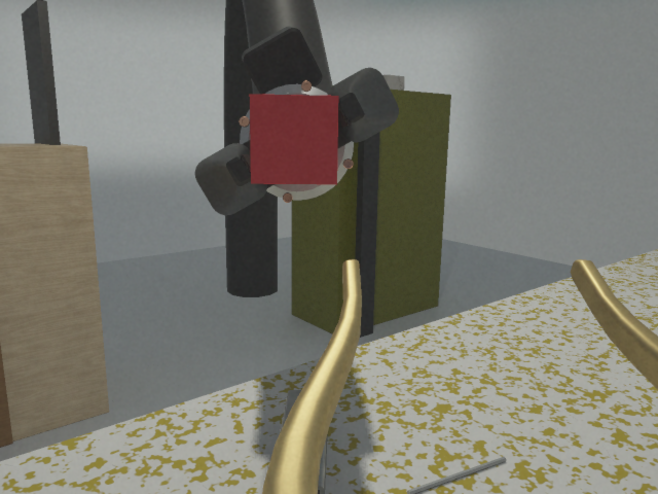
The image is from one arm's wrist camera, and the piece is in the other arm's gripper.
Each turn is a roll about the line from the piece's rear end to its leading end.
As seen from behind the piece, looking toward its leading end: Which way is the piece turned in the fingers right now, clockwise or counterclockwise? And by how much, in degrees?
counterclockwise, 30°
